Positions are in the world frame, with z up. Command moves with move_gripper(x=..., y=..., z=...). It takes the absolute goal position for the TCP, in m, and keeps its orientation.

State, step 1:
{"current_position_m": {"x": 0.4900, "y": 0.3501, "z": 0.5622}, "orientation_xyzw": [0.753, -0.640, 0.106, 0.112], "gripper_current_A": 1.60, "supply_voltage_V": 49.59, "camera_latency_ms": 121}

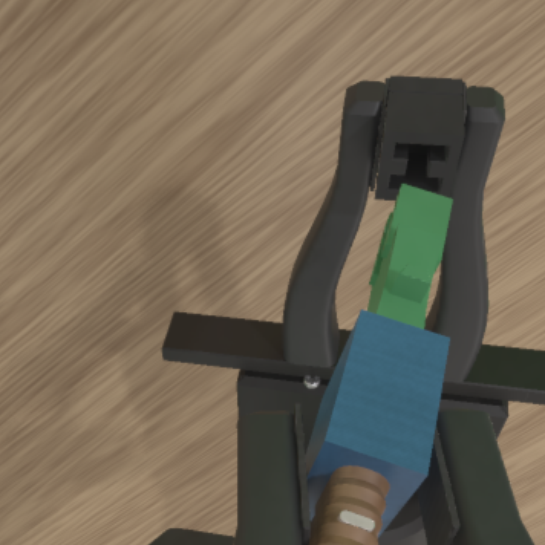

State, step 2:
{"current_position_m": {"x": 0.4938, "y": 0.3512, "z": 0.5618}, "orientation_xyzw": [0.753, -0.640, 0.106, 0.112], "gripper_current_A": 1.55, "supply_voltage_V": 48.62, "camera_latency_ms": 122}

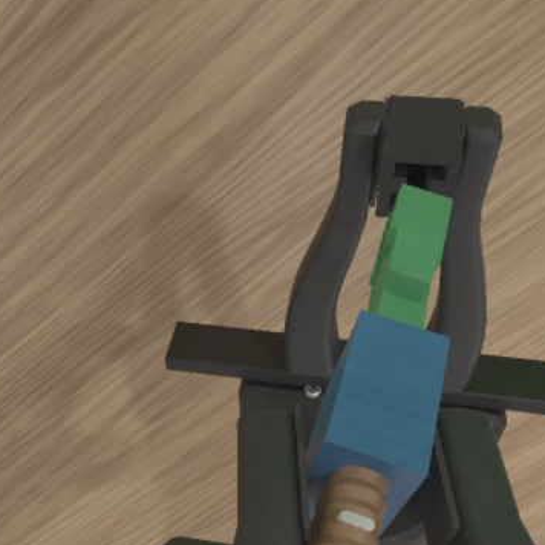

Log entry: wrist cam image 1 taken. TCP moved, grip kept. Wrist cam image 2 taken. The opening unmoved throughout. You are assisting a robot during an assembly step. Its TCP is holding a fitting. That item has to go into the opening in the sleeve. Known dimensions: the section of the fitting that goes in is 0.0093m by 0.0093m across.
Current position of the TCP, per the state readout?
{"x": 0.4938, "y": 0.3512, "z": 0.5618}
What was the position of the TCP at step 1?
{"x": 0.4900, "y": 0.3501, "z": 0.5622}
